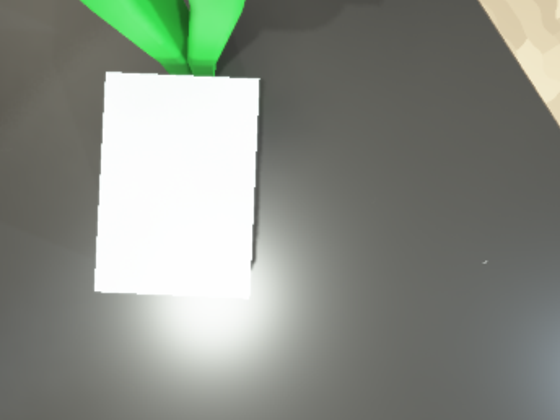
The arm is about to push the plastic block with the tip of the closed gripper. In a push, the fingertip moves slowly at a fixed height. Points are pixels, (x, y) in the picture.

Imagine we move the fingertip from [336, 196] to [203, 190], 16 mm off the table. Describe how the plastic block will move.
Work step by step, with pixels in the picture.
In the picture, it goes mostly left.
The center of mass is at [185, 187].
The push's line passes through the center of mass.
Pushing left, through the center of mass, slides it with almost no turn.
Answer: It slides along with almost no turn.
